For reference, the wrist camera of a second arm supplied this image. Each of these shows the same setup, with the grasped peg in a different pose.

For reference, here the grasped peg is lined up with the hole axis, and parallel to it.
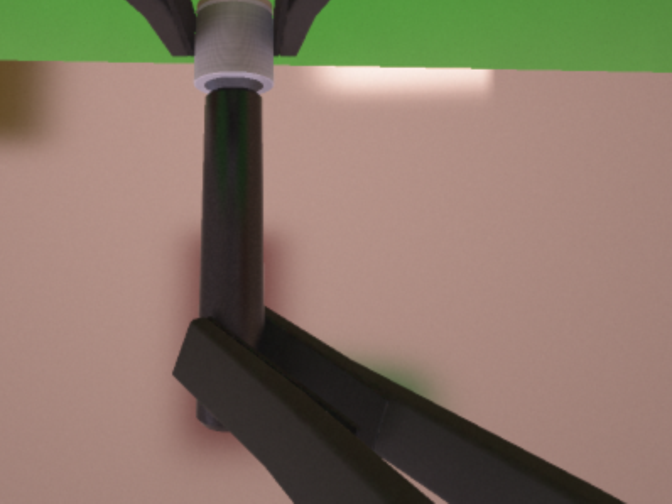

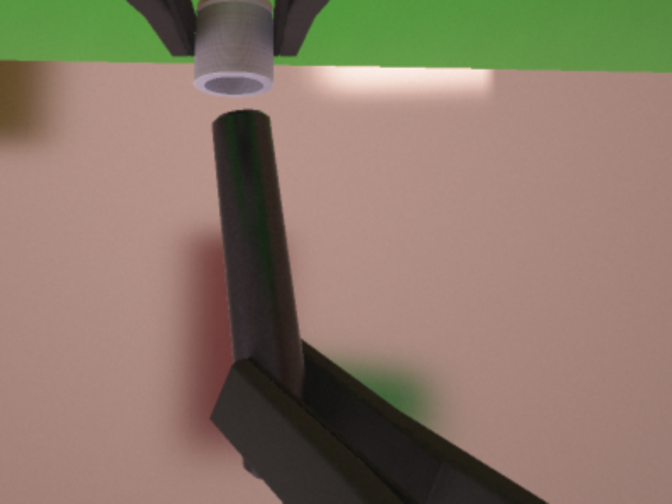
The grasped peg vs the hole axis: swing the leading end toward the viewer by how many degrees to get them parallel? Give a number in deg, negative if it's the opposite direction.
4
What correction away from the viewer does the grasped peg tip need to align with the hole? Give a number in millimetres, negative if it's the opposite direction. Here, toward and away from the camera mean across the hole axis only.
1.3
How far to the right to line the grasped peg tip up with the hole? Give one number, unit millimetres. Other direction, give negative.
-2.1
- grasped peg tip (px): (240, 117)

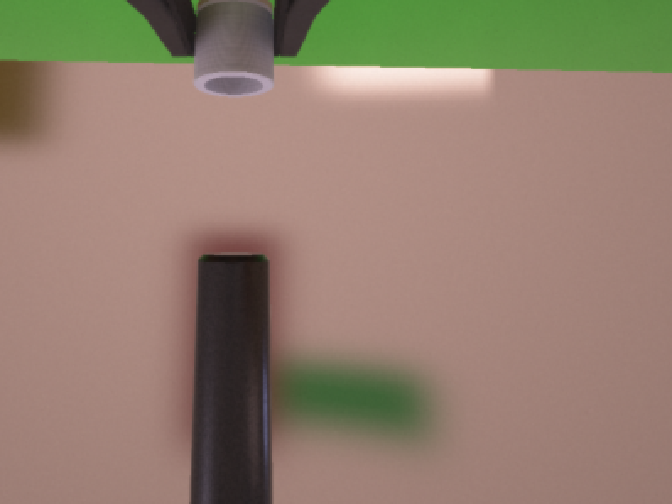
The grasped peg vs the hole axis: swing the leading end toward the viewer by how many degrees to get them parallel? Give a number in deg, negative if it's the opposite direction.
0
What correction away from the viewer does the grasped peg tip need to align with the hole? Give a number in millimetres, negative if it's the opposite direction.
17.4
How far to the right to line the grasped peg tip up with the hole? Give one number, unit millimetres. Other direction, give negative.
-0.4
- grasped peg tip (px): (233, 253)

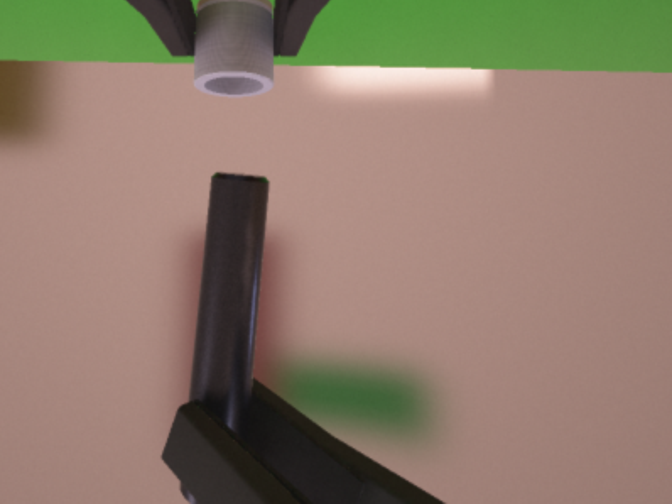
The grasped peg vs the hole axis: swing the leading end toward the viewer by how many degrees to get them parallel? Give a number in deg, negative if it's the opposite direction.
-9
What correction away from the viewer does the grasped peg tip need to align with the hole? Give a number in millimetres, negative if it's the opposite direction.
-3.8
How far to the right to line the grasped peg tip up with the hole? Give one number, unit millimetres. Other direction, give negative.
-2.4
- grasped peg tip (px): (240, 174)

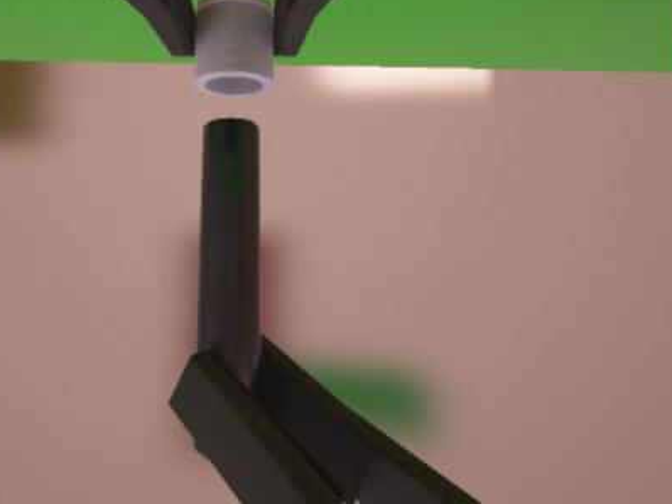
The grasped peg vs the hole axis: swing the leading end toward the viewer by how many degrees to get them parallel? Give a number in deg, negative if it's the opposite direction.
0
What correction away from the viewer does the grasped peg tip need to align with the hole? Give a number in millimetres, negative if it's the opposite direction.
-4.9
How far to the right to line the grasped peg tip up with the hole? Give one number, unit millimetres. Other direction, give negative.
0.7
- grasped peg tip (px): (231, 123)
